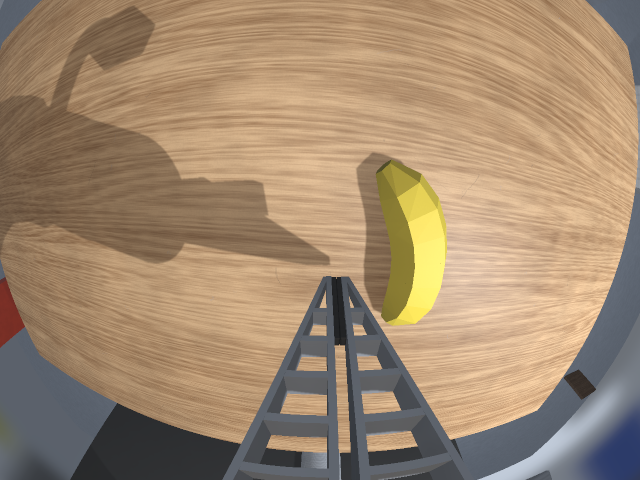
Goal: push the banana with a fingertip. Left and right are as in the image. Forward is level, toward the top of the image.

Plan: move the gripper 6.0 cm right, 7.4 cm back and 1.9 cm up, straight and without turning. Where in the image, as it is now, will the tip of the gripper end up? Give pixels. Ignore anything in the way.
(427, 392)

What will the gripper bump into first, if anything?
Nothing

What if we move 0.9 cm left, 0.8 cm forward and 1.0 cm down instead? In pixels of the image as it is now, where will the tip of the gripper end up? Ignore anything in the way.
(317, 258)
